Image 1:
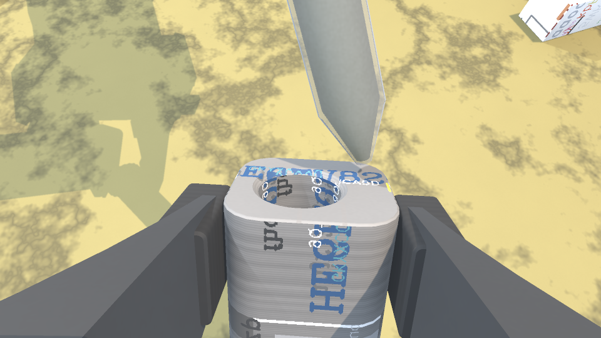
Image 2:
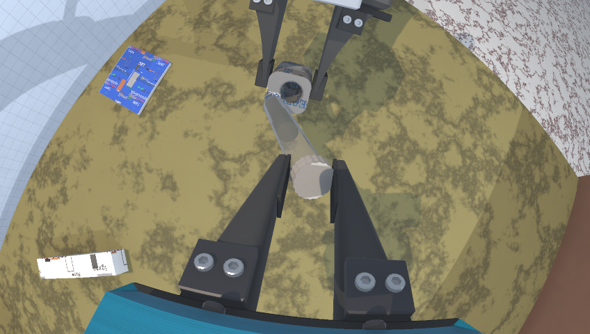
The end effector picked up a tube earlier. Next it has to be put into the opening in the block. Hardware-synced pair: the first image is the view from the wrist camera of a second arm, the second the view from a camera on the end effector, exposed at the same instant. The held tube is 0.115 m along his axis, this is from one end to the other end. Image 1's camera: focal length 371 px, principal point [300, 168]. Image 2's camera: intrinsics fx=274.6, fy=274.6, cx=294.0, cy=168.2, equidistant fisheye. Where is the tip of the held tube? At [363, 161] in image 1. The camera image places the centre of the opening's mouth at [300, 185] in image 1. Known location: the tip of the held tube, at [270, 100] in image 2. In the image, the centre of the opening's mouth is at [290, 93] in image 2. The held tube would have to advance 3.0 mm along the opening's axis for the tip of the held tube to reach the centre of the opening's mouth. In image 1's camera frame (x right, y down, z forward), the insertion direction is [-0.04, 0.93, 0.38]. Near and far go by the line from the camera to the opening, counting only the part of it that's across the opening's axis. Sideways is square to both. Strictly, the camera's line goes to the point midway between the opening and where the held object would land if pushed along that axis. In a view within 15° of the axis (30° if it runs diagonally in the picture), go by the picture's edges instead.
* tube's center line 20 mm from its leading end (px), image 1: [344, 76]
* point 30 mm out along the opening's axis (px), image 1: [306, 35]
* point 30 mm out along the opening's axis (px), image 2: [286, 104]
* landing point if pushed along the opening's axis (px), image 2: [271, 99]
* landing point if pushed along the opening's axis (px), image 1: [362, 173]
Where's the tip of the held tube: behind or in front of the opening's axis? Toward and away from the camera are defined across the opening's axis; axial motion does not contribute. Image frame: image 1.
behind
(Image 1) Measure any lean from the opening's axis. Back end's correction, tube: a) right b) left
a
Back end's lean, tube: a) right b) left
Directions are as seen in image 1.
b
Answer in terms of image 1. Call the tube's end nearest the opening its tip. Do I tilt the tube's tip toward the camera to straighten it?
Yes.
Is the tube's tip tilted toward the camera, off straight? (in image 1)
No.
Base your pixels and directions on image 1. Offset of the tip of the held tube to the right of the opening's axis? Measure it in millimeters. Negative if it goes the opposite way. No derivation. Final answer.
13.5
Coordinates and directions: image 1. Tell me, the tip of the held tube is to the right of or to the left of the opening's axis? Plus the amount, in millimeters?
13.5 mm right
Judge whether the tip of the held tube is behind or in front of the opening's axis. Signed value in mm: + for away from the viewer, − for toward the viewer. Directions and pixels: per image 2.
11.3
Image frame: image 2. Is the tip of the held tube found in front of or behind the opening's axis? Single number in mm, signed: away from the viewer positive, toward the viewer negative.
11.3
